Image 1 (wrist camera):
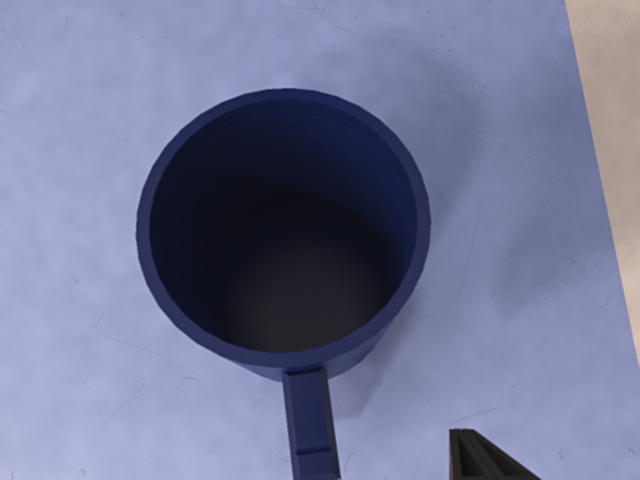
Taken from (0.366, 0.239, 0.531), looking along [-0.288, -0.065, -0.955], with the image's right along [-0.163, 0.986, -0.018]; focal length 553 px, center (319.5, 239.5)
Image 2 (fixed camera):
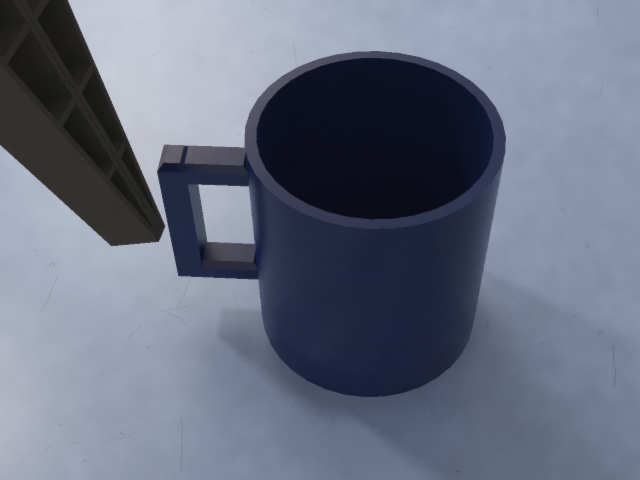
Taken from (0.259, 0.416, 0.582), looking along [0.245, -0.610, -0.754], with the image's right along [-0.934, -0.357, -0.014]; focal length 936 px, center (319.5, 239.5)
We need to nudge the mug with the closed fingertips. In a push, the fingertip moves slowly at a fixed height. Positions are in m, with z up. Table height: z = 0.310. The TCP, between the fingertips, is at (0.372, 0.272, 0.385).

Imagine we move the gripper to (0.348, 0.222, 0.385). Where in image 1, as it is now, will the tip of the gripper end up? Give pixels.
(277, 329)

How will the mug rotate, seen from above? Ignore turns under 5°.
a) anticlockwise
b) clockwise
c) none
b

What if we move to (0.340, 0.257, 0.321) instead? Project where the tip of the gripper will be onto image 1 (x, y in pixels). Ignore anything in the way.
(389, 346)

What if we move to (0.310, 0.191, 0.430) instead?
(146, 94)

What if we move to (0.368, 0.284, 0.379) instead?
(504, 451)

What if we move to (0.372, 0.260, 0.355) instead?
(399, 445)
